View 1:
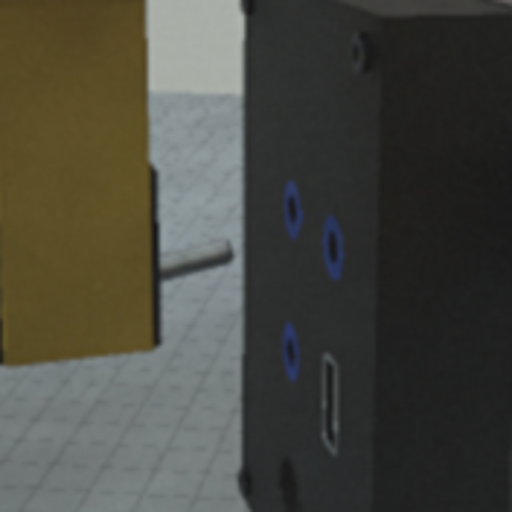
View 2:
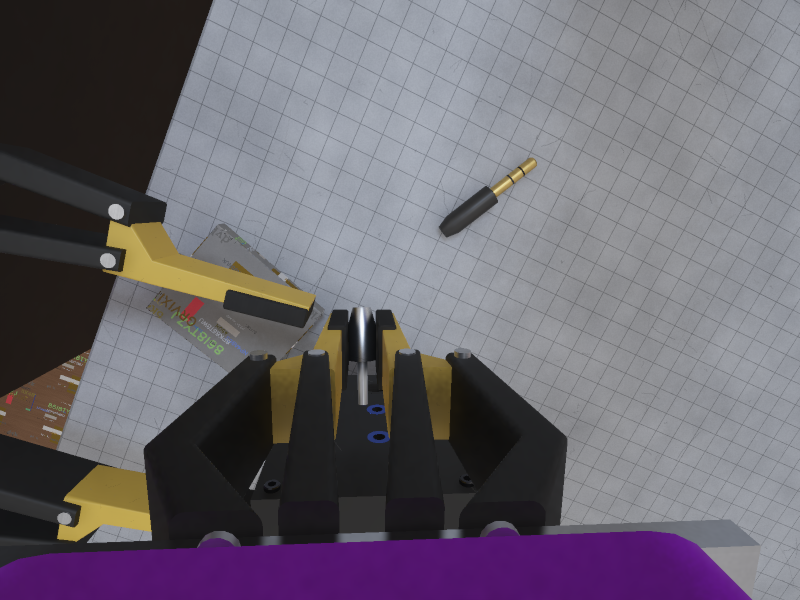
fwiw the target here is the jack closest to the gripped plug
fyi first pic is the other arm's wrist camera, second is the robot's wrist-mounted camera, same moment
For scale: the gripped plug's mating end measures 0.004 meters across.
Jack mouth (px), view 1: [292, 209]
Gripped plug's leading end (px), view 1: [230, 249]
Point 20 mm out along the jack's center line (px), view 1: [168, 218]
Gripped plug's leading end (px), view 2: [363, 405]
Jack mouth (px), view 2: [379, 436]
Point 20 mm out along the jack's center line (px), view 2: [379, 389]
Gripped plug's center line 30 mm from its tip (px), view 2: [361, 329]
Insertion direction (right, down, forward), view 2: [-0.01, 0.98, 0.20]
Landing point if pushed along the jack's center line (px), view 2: [363, 432]
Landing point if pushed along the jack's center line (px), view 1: [303, 244]
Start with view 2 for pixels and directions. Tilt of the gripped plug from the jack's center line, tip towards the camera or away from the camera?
Towards
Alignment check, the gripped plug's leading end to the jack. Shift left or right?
Right
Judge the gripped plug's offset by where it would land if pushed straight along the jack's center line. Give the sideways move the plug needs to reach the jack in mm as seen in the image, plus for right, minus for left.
+6.4 mm
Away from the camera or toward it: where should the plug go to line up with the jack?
Toward it
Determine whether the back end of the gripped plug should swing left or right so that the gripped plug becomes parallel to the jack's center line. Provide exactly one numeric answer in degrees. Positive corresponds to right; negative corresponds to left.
1.0
